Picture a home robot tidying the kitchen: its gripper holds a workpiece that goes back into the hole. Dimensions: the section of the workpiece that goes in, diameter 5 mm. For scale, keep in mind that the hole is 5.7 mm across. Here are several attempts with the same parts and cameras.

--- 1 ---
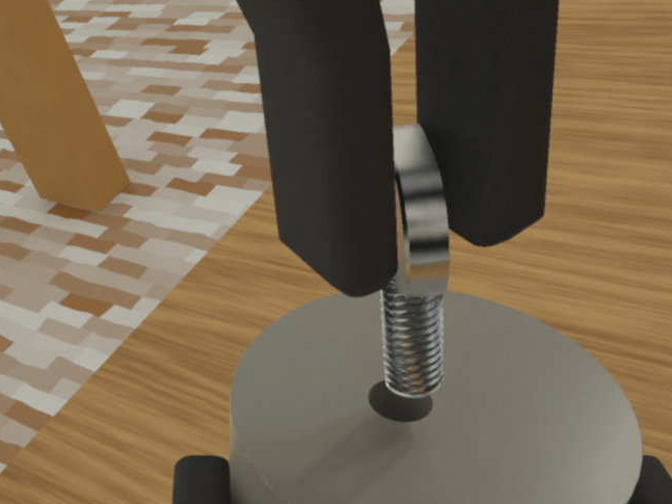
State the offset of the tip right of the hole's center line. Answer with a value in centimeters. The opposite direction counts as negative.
0.1
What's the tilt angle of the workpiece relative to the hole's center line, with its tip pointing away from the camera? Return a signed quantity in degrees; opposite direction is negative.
0
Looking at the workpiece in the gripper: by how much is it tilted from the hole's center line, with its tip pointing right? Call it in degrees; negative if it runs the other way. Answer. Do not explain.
9
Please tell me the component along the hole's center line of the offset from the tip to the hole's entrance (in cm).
0.3

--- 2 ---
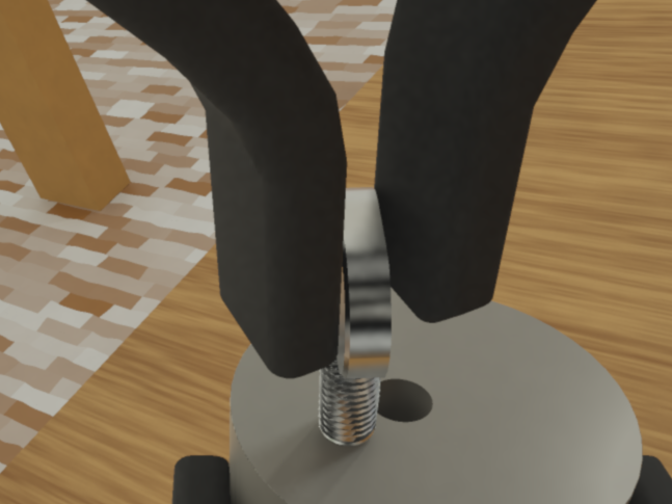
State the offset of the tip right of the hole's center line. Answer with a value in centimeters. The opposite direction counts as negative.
-0.4
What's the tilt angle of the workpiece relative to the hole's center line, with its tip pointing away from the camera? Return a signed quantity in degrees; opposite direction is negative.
8
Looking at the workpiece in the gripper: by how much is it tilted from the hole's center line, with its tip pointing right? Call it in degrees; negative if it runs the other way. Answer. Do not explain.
2
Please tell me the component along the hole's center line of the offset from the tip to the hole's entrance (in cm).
0.0

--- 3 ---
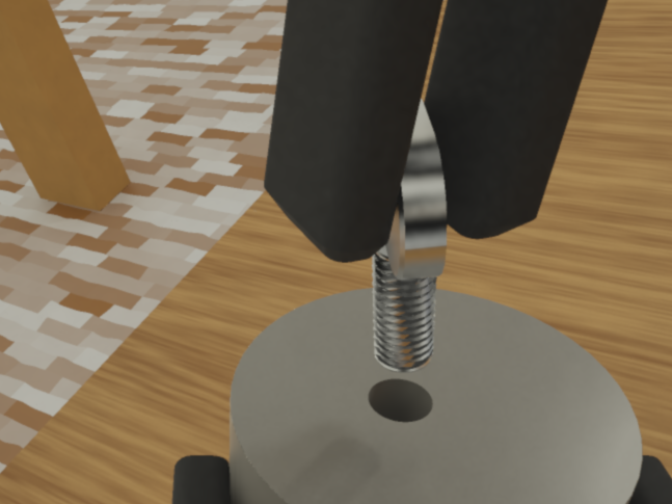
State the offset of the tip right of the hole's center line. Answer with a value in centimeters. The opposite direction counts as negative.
0.0
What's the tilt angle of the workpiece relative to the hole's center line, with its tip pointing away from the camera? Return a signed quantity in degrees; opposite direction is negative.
5
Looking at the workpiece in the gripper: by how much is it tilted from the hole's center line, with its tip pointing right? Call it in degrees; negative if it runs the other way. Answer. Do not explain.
6
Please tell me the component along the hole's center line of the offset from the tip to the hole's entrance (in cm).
0.6

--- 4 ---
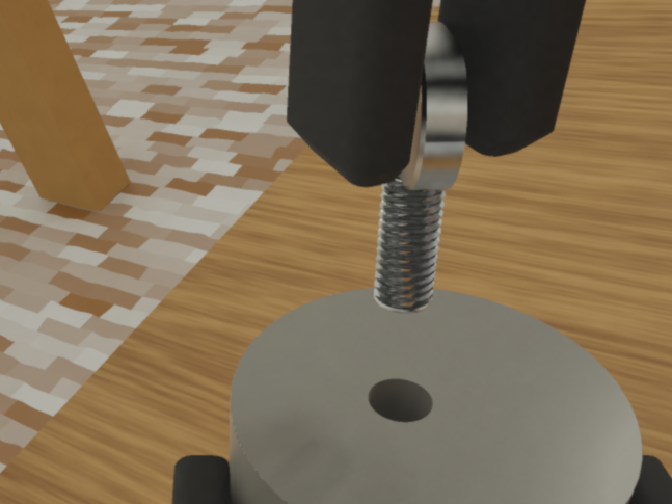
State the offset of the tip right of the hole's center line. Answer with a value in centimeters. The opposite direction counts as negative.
-0.1
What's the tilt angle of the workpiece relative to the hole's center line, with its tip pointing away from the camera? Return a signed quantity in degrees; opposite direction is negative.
-5
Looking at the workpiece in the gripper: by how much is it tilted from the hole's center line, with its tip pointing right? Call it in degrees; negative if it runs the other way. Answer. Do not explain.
3
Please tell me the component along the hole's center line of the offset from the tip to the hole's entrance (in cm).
1.0

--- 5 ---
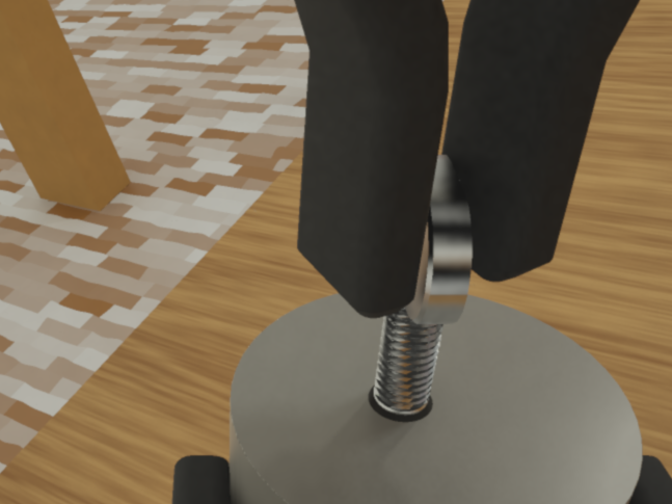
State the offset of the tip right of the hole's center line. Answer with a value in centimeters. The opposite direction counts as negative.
0.0
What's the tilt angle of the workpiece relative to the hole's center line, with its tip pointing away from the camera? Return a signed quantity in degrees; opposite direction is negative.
0
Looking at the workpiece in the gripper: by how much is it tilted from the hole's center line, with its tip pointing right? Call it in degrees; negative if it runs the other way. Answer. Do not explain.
0
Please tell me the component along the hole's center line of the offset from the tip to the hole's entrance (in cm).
0.0

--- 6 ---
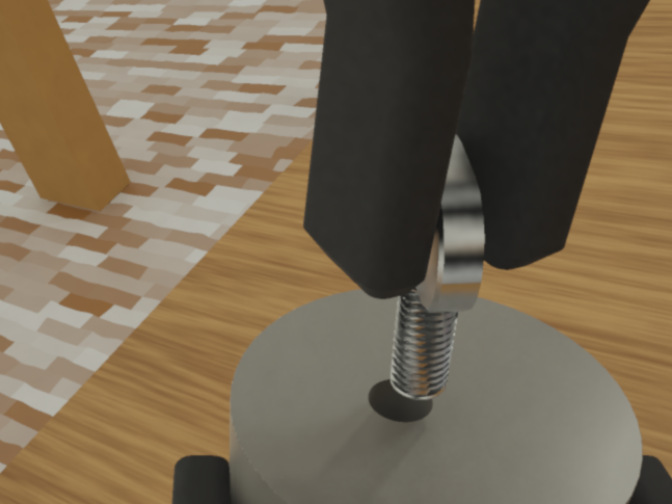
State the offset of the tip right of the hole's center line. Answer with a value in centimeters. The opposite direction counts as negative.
0.1
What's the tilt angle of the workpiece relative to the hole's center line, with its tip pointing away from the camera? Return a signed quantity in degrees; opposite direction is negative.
3
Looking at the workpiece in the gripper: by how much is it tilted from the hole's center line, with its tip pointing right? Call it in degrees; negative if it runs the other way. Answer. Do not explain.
2
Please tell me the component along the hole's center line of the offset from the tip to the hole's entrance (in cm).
0.2

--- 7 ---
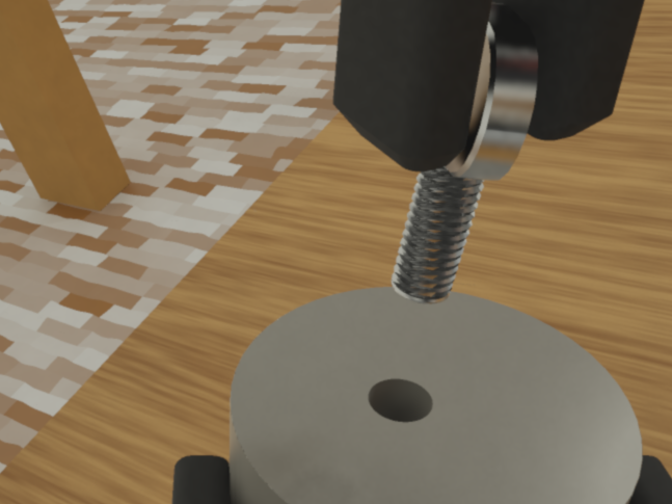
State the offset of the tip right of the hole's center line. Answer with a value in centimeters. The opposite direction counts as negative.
0.0
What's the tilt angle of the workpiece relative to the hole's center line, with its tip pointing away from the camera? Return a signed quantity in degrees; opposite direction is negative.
-5
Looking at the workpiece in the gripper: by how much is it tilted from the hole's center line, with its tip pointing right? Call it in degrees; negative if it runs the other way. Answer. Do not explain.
-5
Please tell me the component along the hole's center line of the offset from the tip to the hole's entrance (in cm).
1.2

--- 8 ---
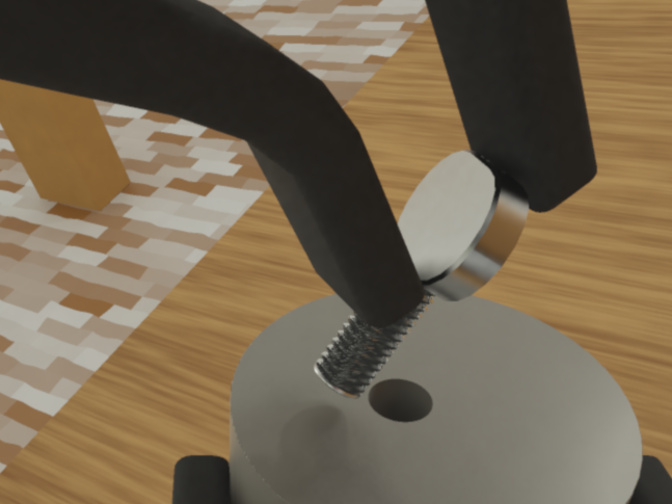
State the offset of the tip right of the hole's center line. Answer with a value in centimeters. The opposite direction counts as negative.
-0.6
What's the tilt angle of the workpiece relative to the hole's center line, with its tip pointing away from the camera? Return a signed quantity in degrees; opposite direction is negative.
-21
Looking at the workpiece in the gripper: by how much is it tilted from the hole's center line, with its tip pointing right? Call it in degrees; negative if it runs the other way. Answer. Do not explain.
-28
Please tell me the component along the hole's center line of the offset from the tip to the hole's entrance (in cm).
0.3
